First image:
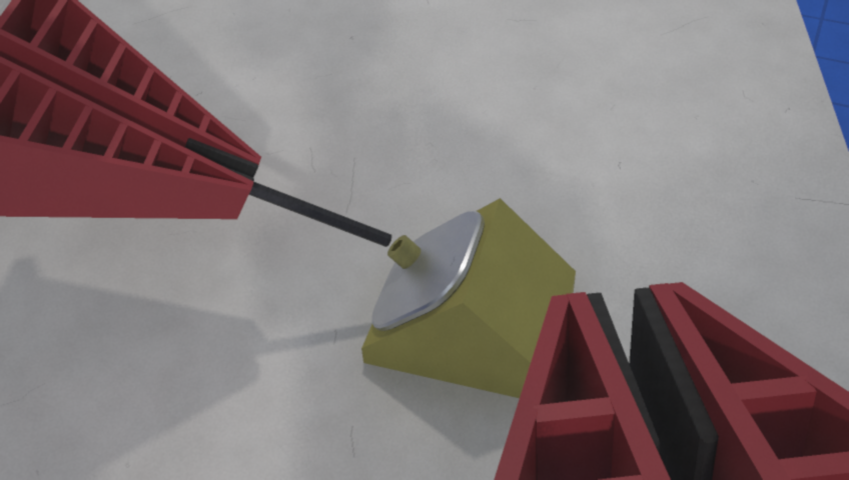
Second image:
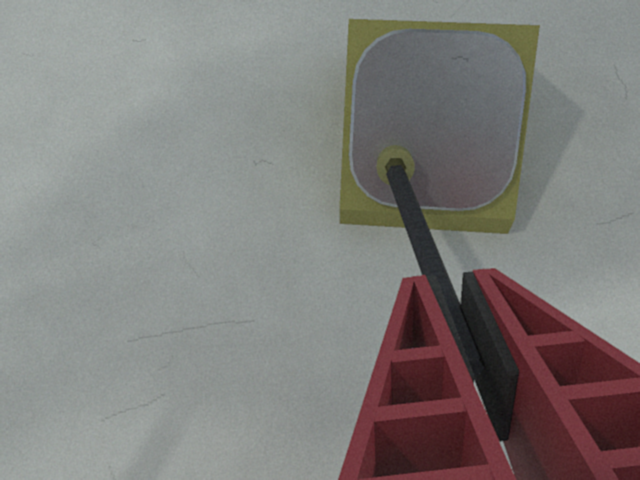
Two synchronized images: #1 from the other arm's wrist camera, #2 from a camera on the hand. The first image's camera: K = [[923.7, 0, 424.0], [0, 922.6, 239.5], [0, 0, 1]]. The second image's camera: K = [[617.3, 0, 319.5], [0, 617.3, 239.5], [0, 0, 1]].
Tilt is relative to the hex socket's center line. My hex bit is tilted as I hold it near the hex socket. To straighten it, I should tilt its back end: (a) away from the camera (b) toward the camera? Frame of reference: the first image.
b
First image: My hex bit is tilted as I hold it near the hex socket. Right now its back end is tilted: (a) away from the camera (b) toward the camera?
a
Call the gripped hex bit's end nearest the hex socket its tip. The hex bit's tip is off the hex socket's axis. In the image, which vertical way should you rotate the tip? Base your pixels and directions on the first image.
Down
